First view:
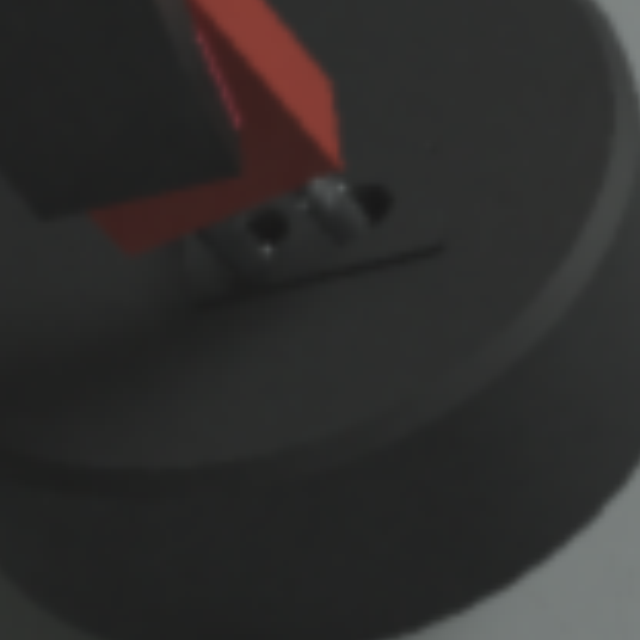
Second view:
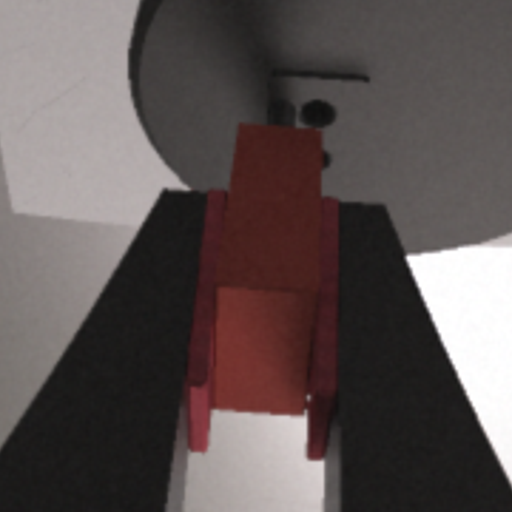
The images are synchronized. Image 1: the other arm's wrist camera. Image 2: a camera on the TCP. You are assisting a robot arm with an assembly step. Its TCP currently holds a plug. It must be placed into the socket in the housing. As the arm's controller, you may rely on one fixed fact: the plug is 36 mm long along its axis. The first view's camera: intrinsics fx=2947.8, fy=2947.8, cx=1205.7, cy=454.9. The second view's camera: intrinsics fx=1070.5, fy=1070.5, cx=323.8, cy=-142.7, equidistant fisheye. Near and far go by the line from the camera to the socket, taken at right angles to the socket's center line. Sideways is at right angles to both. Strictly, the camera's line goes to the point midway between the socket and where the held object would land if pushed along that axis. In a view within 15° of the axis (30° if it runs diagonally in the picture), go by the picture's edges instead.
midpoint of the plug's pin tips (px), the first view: (300, 247)
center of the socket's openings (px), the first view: (310, 218)
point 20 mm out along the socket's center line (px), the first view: (228, 36)
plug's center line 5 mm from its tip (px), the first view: (266, 209)
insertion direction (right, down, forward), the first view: [0.05, 0.59, 0.81]
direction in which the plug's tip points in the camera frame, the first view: [0.26, 0.51, 0.82]
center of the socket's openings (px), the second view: (314, 137)
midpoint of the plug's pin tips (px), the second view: (280, 139)
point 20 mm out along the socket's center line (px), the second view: (310, 270)
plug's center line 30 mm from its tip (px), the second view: (266, 310)
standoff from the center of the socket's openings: 1.4 mm
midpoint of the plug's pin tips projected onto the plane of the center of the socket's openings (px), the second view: (281, 130)
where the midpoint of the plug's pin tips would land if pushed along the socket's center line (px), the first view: (305, 259)

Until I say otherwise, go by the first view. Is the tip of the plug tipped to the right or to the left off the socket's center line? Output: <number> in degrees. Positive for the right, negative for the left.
13

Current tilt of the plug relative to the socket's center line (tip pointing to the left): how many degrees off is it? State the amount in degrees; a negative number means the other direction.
-13

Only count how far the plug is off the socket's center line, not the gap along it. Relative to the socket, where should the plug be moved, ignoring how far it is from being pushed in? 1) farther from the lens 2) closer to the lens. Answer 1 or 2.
1

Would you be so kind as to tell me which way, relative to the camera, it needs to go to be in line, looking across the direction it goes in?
Away from the camera
